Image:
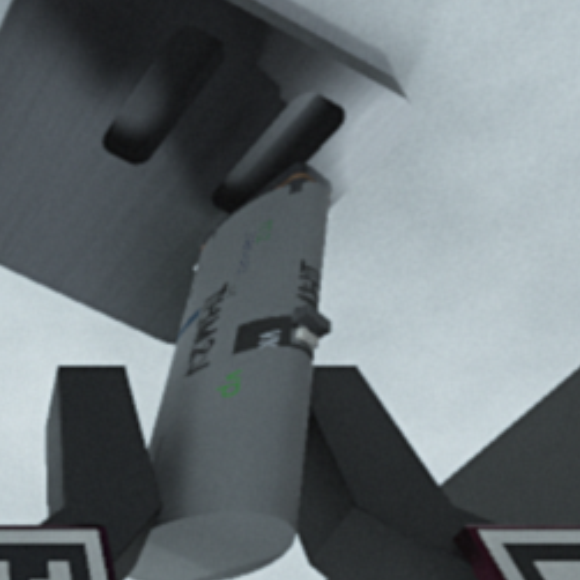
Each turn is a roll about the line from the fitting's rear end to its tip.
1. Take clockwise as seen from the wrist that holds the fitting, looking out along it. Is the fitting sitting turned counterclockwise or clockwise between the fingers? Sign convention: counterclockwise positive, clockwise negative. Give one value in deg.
-28
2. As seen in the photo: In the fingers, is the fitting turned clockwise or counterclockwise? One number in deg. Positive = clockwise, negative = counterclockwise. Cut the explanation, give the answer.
28
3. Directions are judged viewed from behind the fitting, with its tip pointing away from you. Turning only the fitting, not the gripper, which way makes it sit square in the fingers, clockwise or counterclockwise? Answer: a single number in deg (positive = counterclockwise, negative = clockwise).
28
